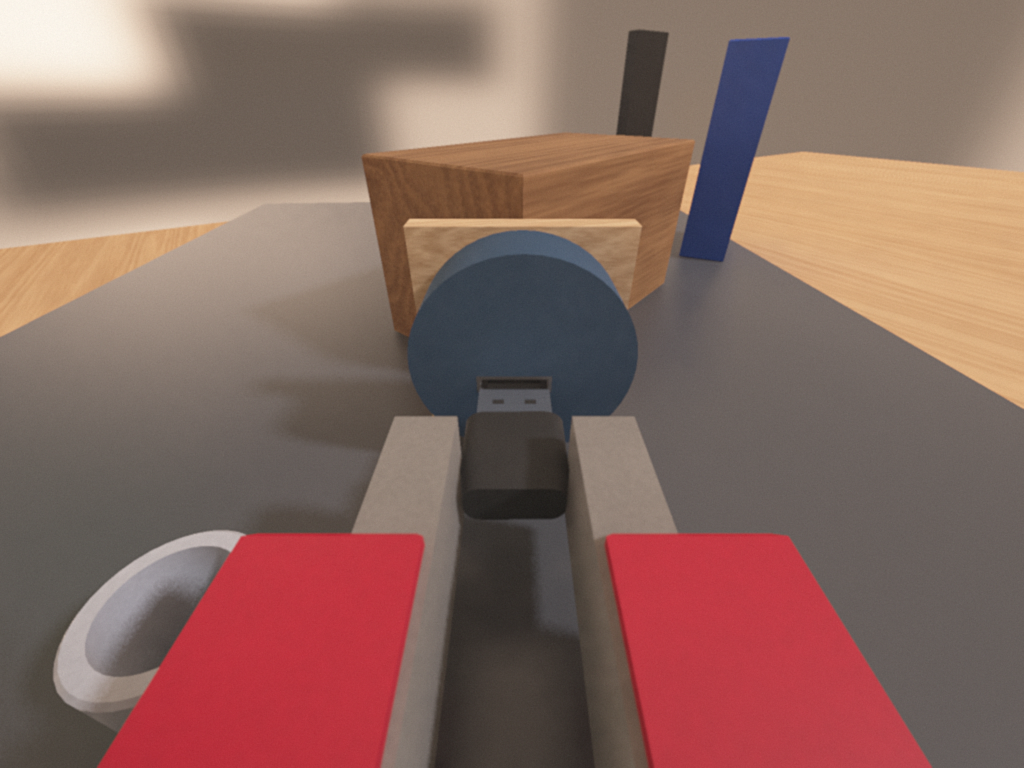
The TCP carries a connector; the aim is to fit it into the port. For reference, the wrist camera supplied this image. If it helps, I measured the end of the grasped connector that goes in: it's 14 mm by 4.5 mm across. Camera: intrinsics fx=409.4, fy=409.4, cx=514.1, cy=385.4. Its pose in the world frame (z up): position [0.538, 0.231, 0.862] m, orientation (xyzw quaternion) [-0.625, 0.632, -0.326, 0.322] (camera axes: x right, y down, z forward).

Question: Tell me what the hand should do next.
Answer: It's lined up and straight, so push it straight in.

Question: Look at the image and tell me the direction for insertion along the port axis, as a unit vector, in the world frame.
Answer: [1.00, -0.01, 0.00]

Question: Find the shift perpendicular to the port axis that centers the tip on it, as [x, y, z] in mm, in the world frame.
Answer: [0.0, 0.0, -0.1]

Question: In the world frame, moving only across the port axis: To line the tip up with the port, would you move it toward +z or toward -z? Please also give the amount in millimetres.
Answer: -z, 0.1 mm

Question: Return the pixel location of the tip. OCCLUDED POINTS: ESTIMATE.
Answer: (514, 397)

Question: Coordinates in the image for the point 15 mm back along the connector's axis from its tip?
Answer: (514, 449)

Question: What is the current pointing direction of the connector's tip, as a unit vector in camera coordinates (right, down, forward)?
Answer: [0.00, -0.58, 0.81]

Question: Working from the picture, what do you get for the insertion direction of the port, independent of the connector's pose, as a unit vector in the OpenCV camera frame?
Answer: [0.00, -0.58, 0.81]

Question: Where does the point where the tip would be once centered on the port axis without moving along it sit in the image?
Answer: (514, 398)

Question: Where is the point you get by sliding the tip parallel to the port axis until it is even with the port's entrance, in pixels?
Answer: (514, 387)
